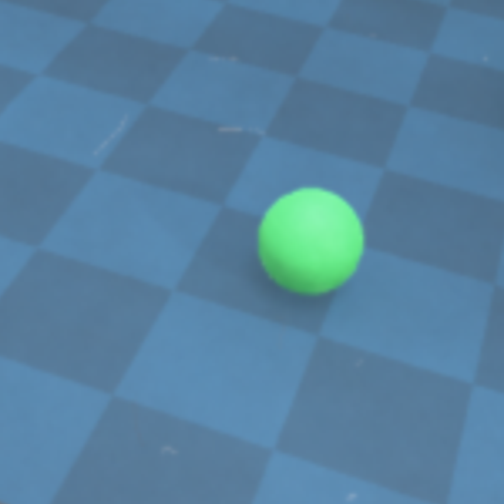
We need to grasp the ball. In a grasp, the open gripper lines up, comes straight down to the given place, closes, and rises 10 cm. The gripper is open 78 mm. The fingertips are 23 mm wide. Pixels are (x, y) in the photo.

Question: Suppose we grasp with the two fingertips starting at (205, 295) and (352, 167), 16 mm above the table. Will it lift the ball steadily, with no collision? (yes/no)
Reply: yes
